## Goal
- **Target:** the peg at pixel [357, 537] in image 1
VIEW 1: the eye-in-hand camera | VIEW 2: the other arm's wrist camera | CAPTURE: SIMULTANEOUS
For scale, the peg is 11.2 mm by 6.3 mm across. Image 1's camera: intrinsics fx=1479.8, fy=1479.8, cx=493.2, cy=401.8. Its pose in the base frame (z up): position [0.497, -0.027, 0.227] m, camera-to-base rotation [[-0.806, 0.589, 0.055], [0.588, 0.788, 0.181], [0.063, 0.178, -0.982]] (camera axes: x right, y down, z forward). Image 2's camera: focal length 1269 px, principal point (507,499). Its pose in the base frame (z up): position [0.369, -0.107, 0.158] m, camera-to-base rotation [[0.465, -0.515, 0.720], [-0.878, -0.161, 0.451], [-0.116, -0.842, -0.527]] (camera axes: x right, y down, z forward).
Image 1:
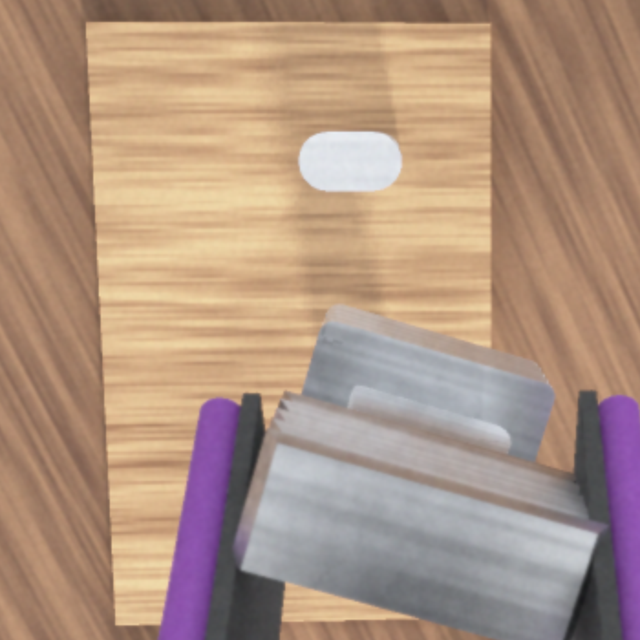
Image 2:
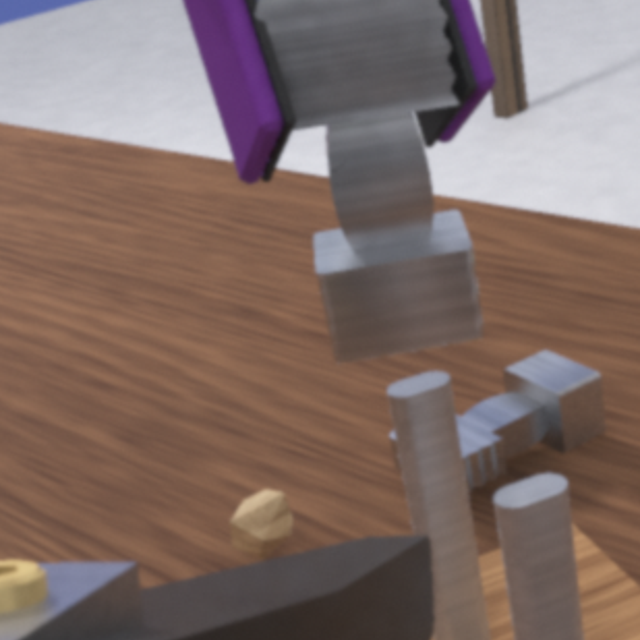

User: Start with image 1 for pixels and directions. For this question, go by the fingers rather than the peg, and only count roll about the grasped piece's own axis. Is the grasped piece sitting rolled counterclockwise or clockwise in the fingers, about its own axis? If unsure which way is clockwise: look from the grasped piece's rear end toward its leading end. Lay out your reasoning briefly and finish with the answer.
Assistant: Across its leading end, its midline runs from (306,383) to (518,444)
Square in the fingers, that would run from (301,415) to (523,412)
So it's rolled about 17° clockwise
=> clockwise
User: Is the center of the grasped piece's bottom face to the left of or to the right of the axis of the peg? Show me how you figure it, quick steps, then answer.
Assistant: Leading end at (413,414), peg at (357,537)
Gap along the axis ≈ 18.6 mm
Pushed straight on, it lands at (411,383)
Its miss has a component of 56.0 px right
Scale that way ≈ 8.86 px/mm
Offset = 56.0 / 8.86 = 6.3 mm
=> right
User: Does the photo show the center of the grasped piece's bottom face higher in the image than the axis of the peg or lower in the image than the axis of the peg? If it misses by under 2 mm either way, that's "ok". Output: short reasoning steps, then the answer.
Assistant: Leading end at (413,414), peg at (357,537)
Gap along the axis ≈ 18.6 mm
Pushed straight on, it lands at (411,383)
Its miss has a component of 153.6 px toward the top of the picture
Scale that way ≈ 8.63 px/mm
Offset = 153.6 / 8.63 = 17.8 mm
=> higher
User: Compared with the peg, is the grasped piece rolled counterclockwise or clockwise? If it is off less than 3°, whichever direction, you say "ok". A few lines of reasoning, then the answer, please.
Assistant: Across its leading end, its midline runs from (306,383) to (518,444)
Matched to the peg, that would run from (301,415) to (523,412)
So it's rolled about 17° clockwise
=> clockwise
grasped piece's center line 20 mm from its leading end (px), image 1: (415,457)
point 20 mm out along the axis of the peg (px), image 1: (352,591)
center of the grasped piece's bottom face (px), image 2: (405,328)
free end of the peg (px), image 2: (418,383)
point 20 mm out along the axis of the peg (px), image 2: (399,273)
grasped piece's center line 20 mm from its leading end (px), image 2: (383,199)
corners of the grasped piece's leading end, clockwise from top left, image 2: (330,319), (470,295), (486,339), (335,365)
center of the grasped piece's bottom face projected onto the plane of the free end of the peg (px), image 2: (424,436)
